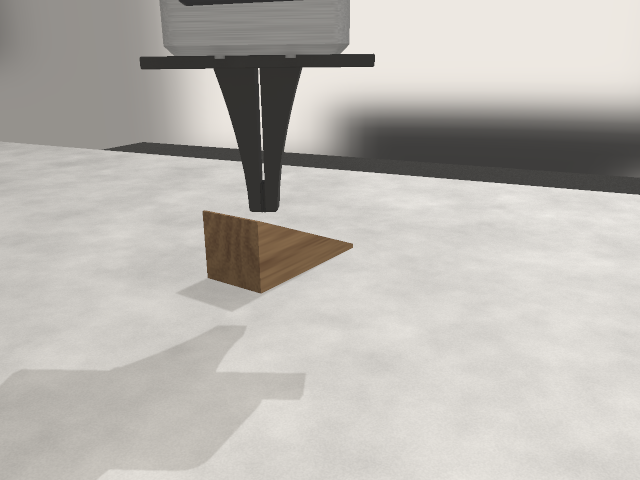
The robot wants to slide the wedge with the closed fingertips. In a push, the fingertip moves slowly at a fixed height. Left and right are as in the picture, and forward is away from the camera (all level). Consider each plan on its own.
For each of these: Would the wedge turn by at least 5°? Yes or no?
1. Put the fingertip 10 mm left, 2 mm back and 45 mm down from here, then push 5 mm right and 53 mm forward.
No
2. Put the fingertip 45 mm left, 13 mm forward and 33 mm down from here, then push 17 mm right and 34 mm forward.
Yes
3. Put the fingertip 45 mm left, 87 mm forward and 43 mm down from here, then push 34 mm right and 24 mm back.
No
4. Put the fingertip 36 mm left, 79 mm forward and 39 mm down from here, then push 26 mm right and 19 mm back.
No
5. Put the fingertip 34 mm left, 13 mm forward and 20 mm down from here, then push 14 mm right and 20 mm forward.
No
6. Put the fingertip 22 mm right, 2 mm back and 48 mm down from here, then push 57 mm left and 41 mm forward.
Yes
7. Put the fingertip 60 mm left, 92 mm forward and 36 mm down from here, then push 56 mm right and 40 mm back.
Yes
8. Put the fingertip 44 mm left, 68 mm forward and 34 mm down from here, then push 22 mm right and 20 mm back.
Yes
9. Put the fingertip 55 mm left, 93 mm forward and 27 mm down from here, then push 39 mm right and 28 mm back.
No
